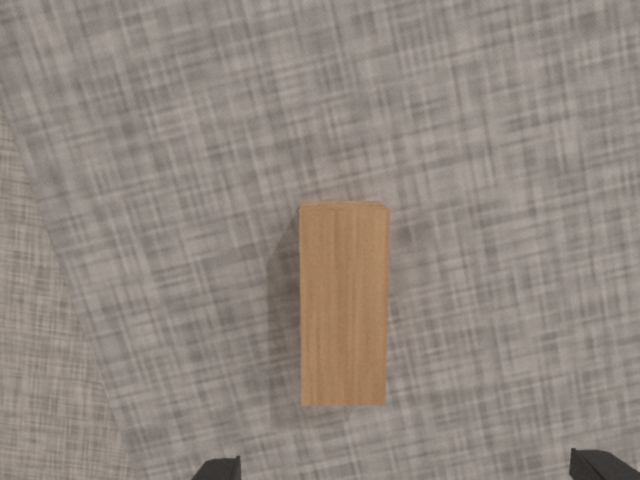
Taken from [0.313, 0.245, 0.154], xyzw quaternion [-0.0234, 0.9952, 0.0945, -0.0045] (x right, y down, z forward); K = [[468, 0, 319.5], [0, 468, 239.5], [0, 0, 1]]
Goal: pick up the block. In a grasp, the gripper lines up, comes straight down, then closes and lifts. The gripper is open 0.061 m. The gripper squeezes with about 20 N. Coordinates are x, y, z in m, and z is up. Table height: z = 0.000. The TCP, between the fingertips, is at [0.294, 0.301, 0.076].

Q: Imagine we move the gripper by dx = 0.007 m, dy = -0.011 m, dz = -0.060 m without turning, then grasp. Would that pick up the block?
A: Yes.

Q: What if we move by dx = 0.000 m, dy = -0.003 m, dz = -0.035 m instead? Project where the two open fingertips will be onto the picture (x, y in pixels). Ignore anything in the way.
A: [263, 367] and [499, 361]

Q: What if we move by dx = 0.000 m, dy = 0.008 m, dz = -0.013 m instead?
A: [250, 460] and [531, 453]
